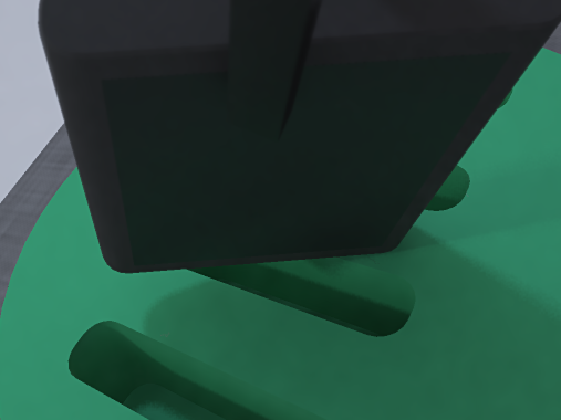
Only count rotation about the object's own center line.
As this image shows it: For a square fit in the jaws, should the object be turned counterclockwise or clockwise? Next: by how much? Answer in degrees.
clockwise, 30°
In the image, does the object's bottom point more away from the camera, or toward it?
away
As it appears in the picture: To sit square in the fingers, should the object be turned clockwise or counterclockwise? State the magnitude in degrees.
clockwise, 30°
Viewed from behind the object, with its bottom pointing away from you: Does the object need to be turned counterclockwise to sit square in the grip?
no
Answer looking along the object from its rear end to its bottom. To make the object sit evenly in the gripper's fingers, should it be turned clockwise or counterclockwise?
clockwise
